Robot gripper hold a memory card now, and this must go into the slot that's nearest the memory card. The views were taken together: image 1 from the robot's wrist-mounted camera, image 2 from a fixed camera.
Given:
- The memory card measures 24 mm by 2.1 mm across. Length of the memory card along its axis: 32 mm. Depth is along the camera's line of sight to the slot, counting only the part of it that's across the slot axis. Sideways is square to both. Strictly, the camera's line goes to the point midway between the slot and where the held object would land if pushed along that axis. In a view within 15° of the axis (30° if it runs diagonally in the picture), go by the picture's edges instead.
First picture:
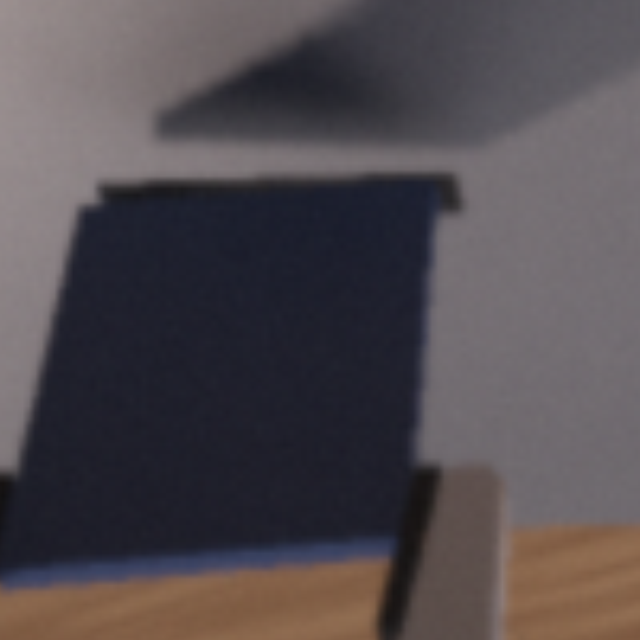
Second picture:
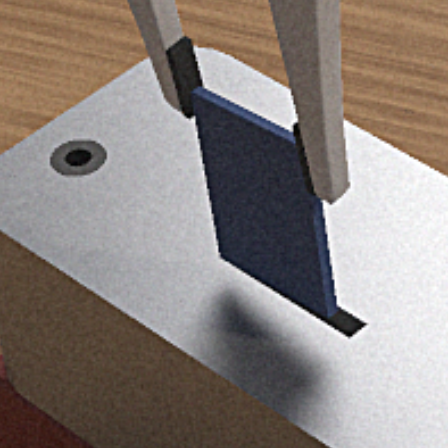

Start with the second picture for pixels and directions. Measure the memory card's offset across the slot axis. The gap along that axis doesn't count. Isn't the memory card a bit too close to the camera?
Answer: Yes
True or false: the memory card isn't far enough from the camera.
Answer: True
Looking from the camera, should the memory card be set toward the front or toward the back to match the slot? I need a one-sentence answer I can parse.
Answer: It should be set toward the back.
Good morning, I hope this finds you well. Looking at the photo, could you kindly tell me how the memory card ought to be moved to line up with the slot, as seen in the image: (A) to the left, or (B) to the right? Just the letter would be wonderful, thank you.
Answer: B
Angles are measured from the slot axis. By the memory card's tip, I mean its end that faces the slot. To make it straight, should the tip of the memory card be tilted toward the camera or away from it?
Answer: The tip should be tilted 5° away from the camera.
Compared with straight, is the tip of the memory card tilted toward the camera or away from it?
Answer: The tip is tilted 5° toward the camera.
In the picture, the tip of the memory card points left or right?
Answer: right
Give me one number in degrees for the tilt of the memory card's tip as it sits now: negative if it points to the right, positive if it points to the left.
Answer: -3°
